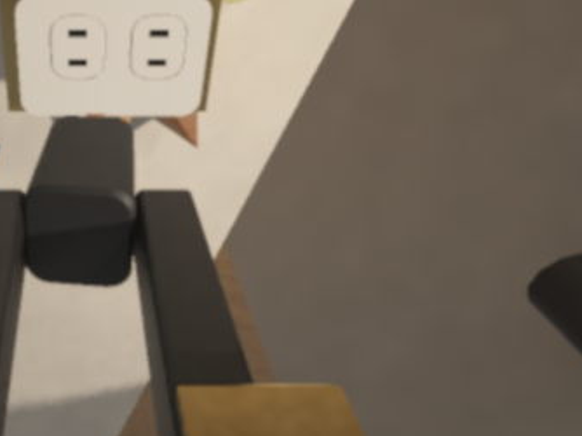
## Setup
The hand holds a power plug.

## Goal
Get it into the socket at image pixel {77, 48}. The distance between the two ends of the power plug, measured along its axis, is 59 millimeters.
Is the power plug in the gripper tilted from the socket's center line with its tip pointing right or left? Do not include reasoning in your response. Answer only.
right
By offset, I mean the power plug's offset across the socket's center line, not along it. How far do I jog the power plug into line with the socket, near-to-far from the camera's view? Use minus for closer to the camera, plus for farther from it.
-16.1 mm
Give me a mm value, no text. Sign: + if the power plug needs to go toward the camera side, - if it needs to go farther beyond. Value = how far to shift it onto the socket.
16.1
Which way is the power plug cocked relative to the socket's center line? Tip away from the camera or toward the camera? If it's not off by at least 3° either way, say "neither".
away
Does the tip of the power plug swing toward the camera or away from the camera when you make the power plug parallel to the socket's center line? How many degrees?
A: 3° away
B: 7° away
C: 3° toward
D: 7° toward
D
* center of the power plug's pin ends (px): [95, 131]
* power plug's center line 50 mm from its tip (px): [81, 217]
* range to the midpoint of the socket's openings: 18.9 cm
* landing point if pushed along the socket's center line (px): [93, 83]
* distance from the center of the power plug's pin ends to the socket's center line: 17.2 mm
